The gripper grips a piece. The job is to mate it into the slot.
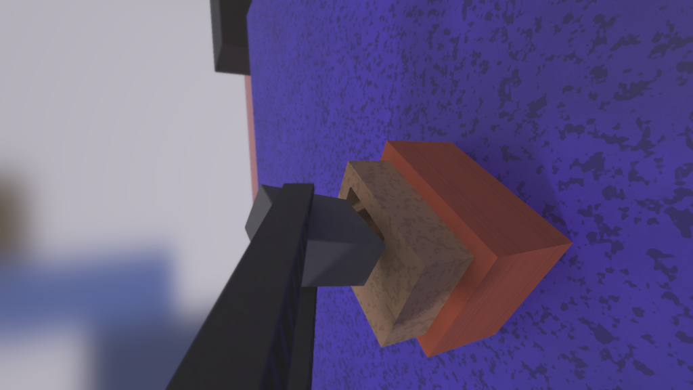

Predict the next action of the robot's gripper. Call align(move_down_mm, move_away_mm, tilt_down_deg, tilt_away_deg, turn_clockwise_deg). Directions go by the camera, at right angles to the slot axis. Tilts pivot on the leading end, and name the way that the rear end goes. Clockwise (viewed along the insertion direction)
align(-5.4, 6.9, 10, 12, 7)

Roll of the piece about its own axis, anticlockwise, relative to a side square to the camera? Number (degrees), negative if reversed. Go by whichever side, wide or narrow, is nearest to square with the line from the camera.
-33.1
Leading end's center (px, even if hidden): (354, 240)
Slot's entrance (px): (360, 227)
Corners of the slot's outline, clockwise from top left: (350, 185), (385, 237), (370, 273), (340, 220)
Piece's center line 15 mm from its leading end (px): (327, 237)
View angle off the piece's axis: 51.8 degrees
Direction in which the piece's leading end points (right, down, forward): [0.79, 0.14, 0.60]
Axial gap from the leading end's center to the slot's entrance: 7.4 mm
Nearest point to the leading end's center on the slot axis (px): (346, 229)
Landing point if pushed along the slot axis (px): (368, 238)
